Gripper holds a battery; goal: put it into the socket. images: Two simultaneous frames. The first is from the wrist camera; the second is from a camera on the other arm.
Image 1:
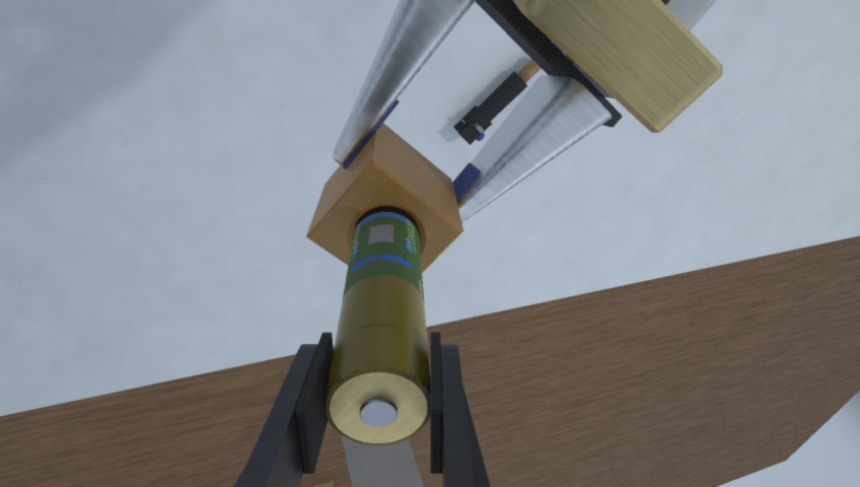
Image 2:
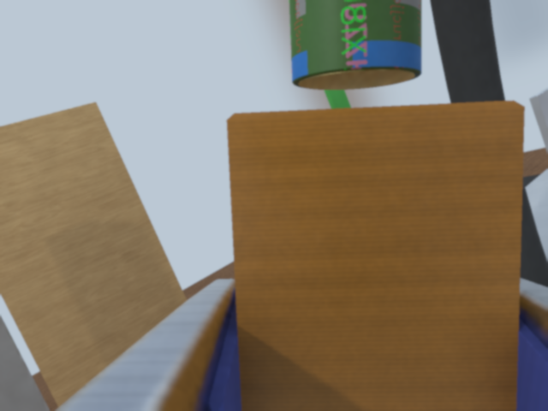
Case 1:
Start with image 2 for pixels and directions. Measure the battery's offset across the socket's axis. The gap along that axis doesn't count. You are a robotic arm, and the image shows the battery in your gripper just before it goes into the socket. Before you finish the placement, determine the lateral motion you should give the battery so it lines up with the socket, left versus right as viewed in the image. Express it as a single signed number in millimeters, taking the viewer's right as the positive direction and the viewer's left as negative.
-1.5 mm
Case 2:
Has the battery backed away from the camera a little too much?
No
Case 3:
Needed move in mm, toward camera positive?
-1.5 mm
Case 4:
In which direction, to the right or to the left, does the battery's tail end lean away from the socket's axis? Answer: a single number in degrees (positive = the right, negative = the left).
0
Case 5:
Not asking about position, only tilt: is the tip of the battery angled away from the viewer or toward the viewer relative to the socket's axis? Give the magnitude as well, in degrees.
0 deg
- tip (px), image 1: (386, 241)
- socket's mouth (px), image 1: (386, 239)
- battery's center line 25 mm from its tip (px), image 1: (384, 284)
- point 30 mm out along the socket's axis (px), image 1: (383, 289)
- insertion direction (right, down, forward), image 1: [-0.05, -0.47, 0.88]
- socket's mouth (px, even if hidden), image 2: (346, 118)
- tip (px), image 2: (355, 81)
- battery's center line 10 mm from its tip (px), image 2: (354, 18)
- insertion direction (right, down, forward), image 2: [0.04, 0.99, 0.12]
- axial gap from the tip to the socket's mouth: 5.8 mm
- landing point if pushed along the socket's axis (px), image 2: (355, 117)
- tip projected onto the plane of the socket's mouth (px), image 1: (386, 233)
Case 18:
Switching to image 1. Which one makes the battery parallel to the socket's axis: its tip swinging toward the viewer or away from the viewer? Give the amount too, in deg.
0 deg
